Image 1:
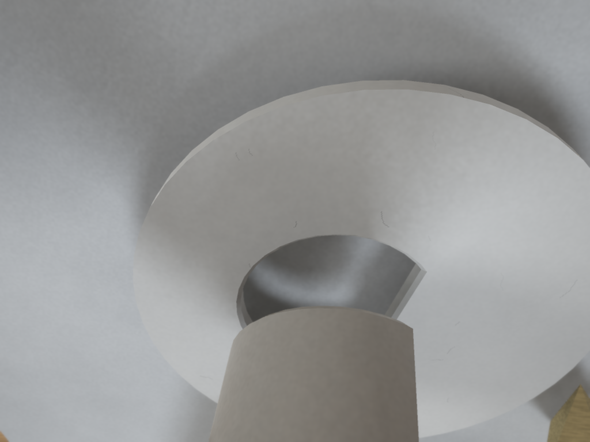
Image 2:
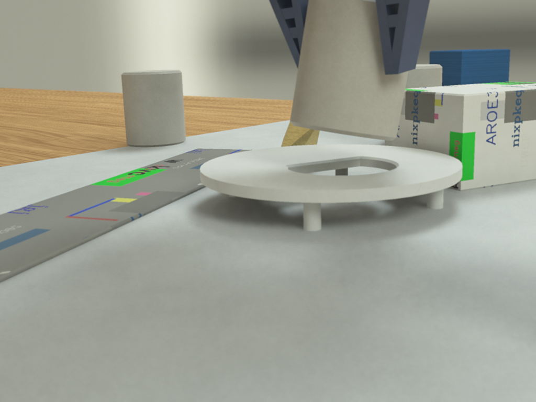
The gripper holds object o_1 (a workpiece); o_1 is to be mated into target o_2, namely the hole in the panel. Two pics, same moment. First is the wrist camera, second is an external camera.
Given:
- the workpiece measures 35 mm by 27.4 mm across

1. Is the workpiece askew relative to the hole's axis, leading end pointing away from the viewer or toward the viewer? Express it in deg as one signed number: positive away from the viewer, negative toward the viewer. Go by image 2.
-6
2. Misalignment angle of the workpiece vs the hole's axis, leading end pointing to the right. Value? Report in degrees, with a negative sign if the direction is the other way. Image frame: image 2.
-10
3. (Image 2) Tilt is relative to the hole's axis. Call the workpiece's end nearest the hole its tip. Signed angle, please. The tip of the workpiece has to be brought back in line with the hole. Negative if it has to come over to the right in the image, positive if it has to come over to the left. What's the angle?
-10°
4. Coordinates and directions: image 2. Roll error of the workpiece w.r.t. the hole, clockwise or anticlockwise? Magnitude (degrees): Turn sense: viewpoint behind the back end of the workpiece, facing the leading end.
anticlockwise, 17°
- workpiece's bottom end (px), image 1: (337, 361)
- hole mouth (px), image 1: (336, 313)
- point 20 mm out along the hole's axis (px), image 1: (338, 414)
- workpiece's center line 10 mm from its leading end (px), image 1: (332, 423)
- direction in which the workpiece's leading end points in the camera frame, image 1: [0.12, -0.72, 0.69]
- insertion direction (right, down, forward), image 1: [0.05, -0.58, 0.81]
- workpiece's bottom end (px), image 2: (341, 132)
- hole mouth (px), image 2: (341, 164)
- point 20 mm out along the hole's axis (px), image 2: (341, 103)
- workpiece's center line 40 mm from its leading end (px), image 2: (362, 5)
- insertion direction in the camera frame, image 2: [0.03, 0.97, 0.23]
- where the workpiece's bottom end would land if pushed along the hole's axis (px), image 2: (341, 164)
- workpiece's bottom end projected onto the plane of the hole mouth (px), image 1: (336, 313)
